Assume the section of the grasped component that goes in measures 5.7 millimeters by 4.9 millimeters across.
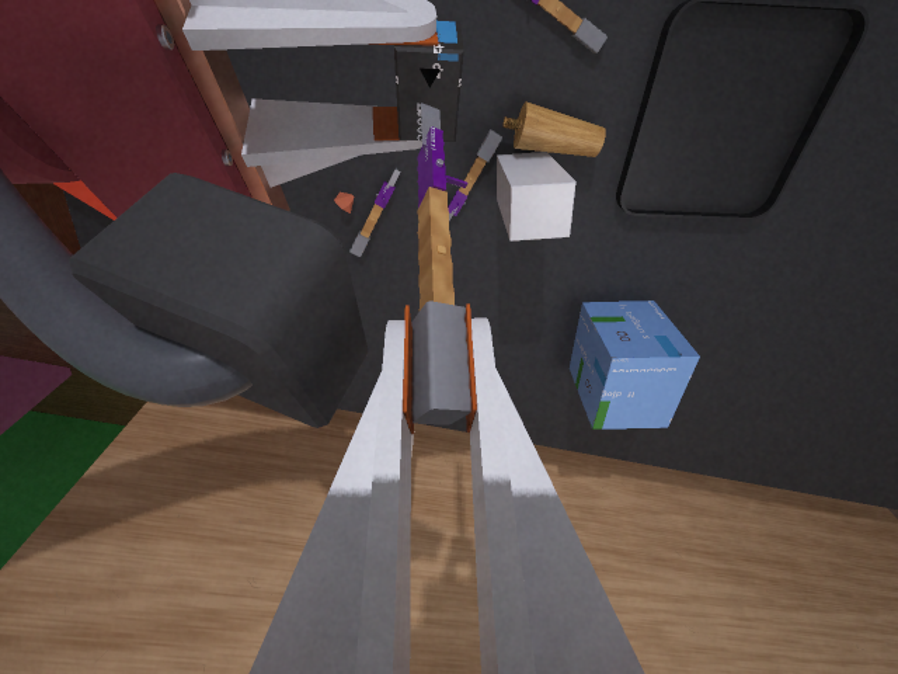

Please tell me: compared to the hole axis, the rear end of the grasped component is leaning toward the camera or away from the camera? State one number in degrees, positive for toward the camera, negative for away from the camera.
-1.1

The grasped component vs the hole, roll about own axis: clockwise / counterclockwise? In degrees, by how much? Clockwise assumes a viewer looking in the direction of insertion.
Clockwise, 20.0°

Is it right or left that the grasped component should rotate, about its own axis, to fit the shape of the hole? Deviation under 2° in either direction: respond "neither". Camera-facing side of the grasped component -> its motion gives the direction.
Left

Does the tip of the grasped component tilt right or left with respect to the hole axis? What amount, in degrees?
Right, 0.1°

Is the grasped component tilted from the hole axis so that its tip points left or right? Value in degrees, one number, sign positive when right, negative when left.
0.1

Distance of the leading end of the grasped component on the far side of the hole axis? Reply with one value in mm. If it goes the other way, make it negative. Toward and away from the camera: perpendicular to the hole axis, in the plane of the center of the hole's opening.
5.3
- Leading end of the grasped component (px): x=428, y=111
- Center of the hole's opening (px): x=430, y=75
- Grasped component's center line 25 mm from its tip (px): x=430, y=171
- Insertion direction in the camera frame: [-0.06, -0.88, 0.47]
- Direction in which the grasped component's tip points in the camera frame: [-0.06, -0.89, 0.45]
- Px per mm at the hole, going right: 3.5

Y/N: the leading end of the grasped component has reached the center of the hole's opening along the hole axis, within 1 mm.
No
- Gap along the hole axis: 8.4 mm
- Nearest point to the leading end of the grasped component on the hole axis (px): x=430, y=92
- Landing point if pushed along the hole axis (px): x=427, y=93
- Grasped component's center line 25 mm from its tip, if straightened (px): x=430, y=170
